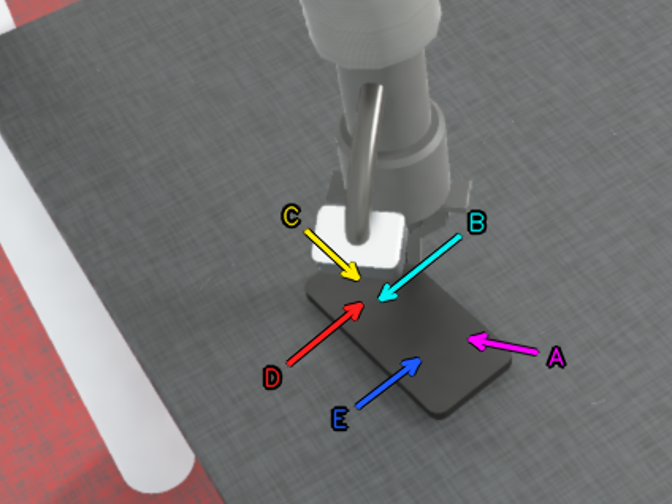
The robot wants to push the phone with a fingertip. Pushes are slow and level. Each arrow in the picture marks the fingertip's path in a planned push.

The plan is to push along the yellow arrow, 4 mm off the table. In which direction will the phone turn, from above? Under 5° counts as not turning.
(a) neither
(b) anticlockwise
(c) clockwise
a
